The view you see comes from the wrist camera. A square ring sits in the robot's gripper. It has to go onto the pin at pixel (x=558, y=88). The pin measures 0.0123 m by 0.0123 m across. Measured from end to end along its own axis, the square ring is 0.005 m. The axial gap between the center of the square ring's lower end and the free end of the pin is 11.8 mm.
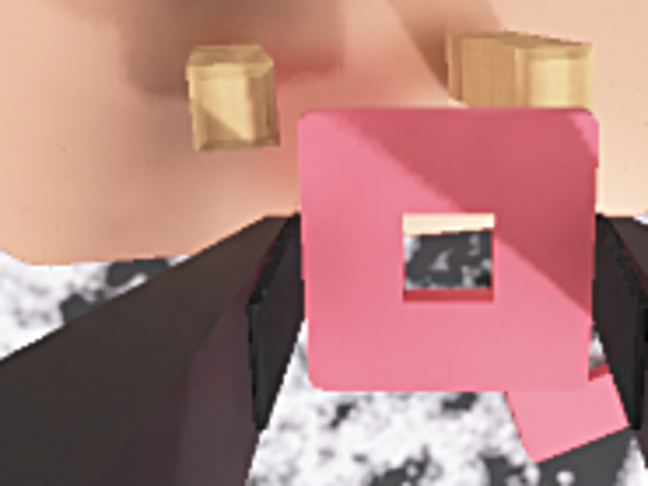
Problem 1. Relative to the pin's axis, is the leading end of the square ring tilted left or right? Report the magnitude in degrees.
right, 12°
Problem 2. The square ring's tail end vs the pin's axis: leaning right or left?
left
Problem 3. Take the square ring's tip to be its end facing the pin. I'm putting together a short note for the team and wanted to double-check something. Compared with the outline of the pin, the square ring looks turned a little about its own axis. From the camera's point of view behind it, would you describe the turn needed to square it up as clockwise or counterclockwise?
Counterclockwise
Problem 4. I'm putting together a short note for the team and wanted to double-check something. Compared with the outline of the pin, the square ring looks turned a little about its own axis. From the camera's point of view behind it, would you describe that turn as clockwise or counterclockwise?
Clockwise
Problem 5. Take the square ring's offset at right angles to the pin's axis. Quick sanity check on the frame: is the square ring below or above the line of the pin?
Below
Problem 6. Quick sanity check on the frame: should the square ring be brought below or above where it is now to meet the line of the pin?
Above
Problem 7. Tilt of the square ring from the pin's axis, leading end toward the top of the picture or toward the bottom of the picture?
up
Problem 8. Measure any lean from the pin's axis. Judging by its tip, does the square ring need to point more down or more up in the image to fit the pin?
down
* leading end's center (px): [448, 246]
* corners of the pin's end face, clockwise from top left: [530, 61], [585, 58], [586, 115], [531, 119]
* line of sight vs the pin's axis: 18°
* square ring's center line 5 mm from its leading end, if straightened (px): [455, 255]
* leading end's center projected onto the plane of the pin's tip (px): [432, 229]
